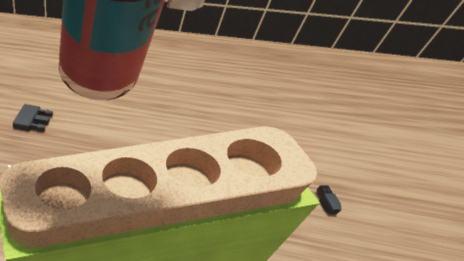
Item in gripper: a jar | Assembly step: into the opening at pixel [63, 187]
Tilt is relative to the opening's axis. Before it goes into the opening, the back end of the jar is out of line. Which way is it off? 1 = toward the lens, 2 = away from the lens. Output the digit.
1

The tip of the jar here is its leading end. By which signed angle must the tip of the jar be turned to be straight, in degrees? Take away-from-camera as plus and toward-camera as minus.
-10°

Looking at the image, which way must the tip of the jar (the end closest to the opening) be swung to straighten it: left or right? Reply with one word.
right

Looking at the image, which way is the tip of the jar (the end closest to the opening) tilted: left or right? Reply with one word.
left

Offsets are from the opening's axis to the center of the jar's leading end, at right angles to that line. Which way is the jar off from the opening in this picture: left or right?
right

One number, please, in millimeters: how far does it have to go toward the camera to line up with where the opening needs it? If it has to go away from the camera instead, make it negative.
-7.4 mm

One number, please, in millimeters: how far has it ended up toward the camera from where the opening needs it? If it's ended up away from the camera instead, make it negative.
+7.4 mm
